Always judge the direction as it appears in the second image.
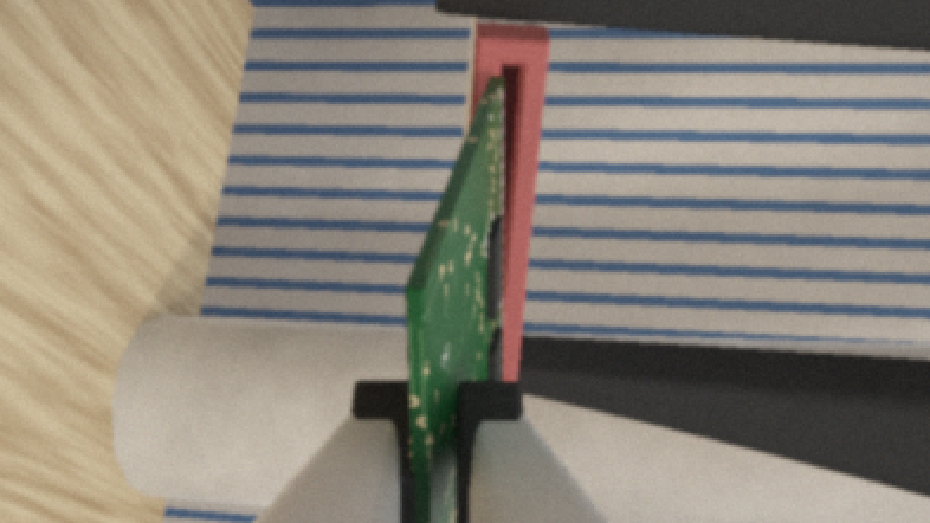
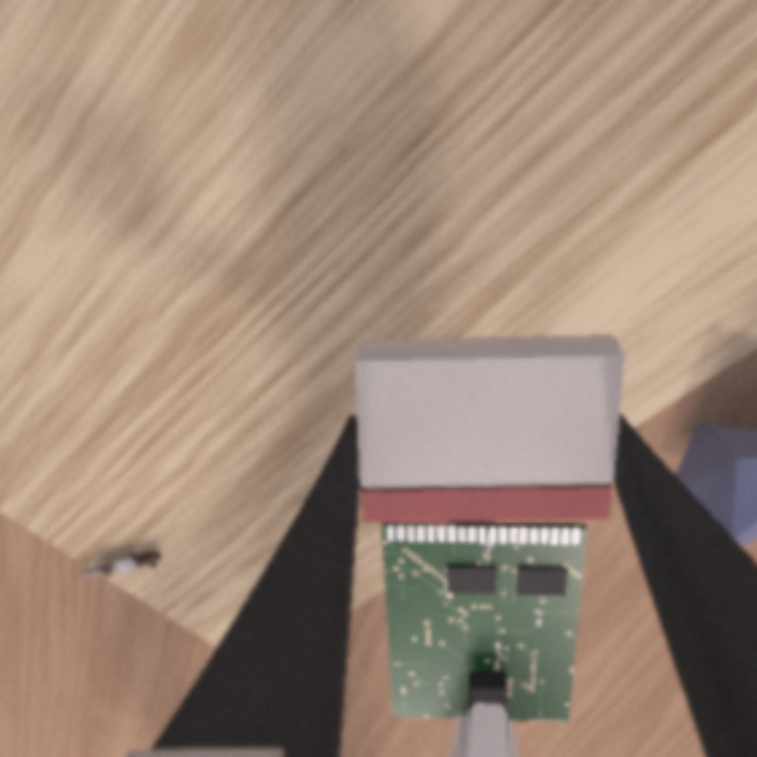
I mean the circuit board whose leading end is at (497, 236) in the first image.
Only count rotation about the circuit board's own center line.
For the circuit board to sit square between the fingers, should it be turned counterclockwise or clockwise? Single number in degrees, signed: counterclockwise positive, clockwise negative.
1.4
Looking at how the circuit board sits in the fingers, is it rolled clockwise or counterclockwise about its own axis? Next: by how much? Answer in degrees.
clockwise, 1.4°
